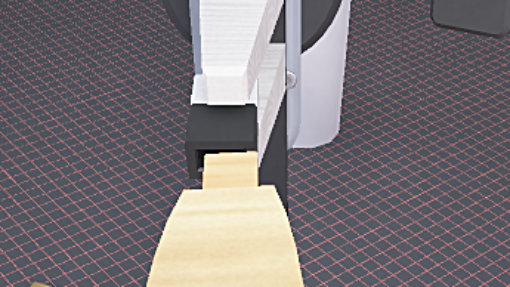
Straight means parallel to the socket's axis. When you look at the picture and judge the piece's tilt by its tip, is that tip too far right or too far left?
The tip is too far left.

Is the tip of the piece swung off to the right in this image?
No.

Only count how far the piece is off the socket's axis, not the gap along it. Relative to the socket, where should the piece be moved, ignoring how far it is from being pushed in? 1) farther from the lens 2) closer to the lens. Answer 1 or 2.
1

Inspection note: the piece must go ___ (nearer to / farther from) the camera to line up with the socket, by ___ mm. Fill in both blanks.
Farther from, 12.6 mm

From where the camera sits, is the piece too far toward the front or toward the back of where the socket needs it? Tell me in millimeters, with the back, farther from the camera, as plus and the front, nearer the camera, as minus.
-12.6 mm

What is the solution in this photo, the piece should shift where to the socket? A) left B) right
A
